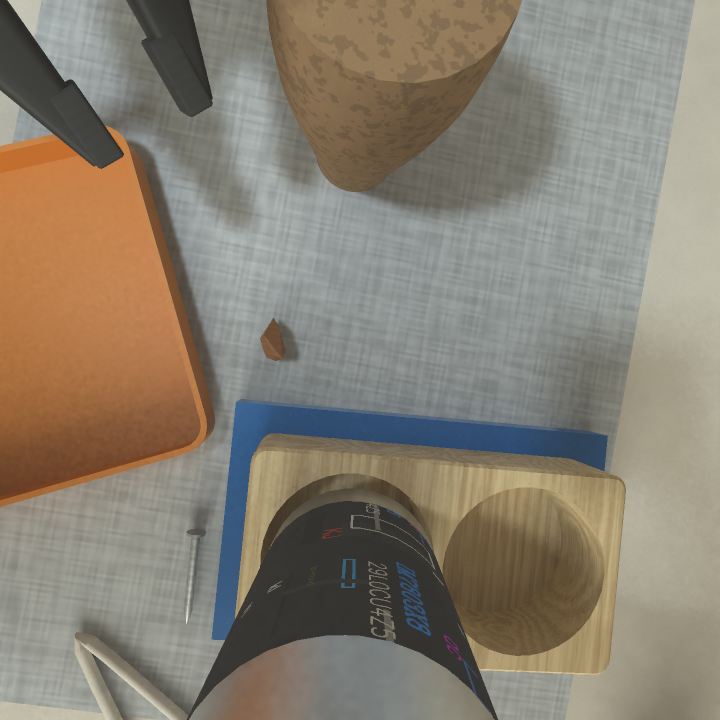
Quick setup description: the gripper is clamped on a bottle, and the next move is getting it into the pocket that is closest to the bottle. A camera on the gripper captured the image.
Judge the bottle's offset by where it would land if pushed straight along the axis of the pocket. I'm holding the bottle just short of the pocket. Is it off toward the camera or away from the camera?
It's off away from the camera.
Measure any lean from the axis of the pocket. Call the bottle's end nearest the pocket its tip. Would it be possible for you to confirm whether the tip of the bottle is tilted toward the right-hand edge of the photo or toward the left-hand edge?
It is tilted toward the right-hand edge.
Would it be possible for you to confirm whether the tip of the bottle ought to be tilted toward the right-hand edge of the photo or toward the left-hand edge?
It ought to be tilted toward the left-hand edge.
